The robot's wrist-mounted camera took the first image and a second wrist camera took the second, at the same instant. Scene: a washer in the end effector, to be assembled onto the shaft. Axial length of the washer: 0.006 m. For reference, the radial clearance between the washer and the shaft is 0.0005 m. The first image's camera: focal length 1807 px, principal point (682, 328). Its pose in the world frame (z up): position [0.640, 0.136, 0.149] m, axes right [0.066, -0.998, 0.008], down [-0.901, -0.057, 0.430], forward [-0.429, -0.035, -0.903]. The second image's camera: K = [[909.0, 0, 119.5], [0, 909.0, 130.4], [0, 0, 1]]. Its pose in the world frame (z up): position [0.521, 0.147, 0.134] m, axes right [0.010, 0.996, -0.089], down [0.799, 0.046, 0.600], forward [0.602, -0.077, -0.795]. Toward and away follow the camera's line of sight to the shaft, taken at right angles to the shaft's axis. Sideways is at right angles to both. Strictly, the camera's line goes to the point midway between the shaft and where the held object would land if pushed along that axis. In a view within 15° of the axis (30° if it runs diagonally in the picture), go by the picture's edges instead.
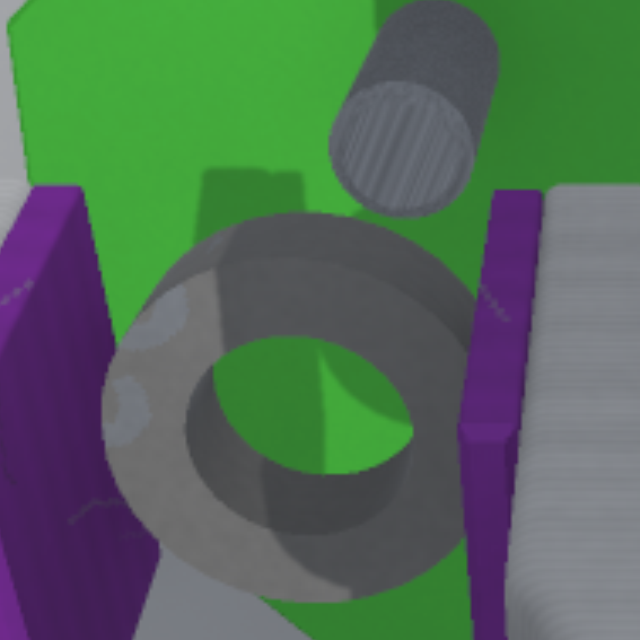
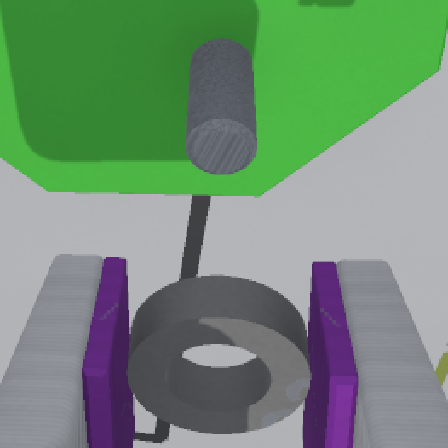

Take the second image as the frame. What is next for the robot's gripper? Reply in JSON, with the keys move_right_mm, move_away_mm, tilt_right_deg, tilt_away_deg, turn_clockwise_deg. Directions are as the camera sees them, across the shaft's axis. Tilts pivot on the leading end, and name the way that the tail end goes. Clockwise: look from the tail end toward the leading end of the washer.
{"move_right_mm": 0.3, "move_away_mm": 0.3, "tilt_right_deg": 0, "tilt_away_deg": 0, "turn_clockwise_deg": 0}
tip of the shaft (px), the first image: (399, 157)
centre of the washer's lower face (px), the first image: (321, 381)
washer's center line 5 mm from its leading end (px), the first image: (303, 430)
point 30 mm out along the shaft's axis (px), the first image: (320, 361)
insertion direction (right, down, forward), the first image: [-0.01, -0.43, 0.90]
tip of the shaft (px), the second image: (221, 152)
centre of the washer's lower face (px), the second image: (217, 334)
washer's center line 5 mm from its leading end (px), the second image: (217, 372)
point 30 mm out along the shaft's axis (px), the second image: (221, 324)
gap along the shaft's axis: 32 mm
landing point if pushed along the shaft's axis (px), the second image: (218, 151)
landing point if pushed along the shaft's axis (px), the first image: (404, 161)
